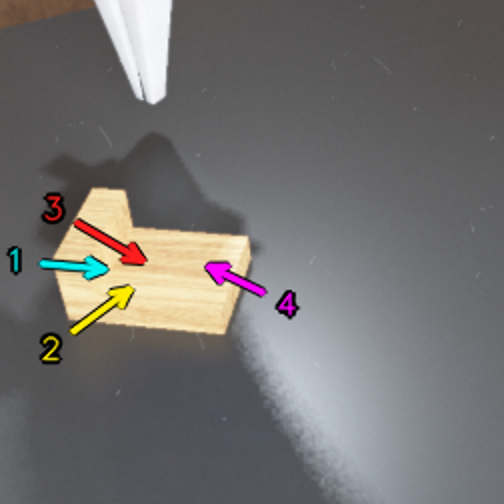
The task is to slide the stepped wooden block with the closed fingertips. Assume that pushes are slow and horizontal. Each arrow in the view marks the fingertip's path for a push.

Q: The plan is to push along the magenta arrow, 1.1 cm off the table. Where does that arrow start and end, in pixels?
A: From [262, 292] to [209, 266]

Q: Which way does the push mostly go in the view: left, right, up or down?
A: left

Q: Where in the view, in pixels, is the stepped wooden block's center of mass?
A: [142, 268]

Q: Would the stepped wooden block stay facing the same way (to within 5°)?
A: No
